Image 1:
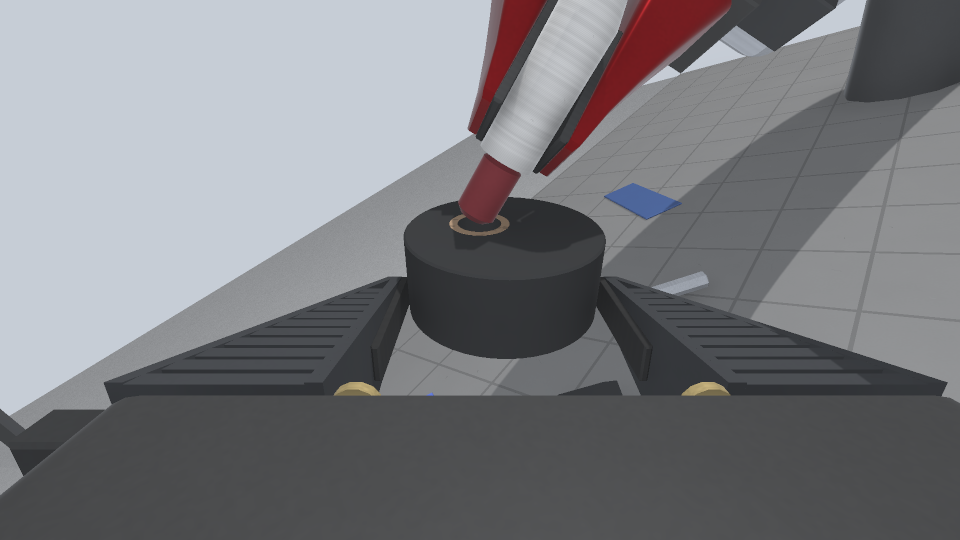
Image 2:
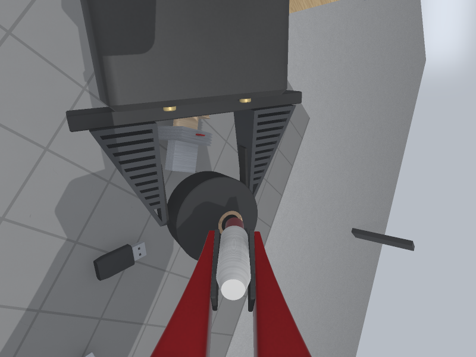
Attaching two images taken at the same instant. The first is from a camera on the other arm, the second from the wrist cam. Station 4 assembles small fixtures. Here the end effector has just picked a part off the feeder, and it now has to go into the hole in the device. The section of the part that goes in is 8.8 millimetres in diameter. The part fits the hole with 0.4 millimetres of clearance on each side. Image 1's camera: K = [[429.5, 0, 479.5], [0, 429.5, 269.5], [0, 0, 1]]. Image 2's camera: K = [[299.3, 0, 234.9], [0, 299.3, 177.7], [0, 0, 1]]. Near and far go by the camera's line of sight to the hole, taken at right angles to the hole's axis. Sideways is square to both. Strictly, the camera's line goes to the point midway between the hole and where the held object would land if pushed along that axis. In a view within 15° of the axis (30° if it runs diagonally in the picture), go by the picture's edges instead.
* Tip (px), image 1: (473, 216)
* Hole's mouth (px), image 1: (479, 223)
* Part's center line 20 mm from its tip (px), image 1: (521, 132)
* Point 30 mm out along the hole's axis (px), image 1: (479, 72)
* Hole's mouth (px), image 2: (230, 224)
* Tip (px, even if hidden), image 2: (234, 224)
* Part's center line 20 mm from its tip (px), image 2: (234, 244)
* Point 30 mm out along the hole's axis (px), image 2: (265, 247)
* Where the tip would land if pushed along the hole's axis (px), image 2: (233, 223)
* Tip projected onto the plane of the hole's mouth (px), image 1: (473, 222)

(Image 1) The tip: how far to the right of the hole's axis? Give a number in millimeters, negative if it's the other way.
-1.3

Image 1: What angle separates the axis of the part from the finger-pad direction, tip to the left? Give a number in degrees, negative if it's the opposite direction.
0.0

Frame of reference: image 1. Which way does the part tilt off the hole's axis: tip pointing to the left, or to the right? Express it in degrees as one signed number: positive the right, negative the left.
-28.8

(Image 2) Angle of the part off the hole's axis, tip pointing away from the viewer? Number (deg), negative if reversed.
20.8
